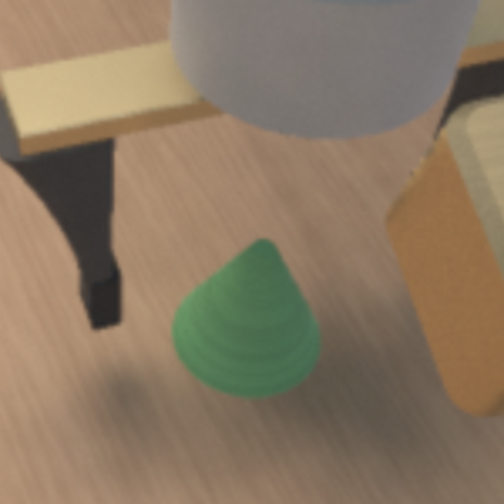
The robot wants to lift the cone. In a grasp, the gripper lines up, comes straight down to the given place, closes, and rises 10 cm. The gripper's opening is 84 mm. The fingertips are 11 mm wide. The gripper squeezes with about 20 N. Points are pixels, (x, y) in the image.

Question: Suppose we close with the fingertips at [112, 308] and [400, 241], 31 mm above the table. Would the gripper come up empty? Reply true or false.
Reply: false
